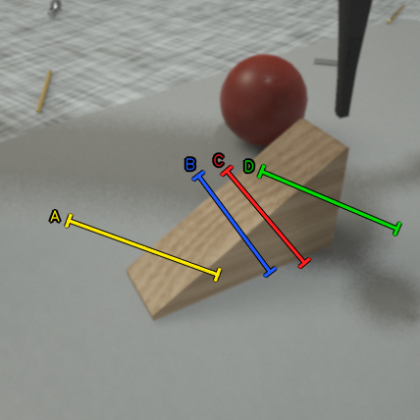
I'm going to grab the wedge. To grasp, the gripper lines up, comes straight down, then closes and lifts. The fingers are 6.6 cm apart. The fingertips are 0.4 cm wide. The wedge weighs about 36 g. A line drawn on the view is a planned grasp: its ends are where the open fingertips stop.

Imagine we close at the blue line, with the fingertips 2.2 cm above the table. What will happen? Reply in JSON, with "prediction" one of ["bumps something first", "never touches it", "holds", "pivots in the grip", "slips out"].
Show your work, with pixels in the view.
Open fingertips: (198, 175) and (270, 272)
Way in: clear.
The fingers overlap it by 0.6 cm from their tips.
Width at the pads: 2.7 cm
Once gripped, the pads press on it head-on.
Weight: about 36 g
Center of mass: (258, 219), 1.3 cm horizontally from the middle of where it's gripped
The pads can hold that.
Answer: {"prediction": "holds"}
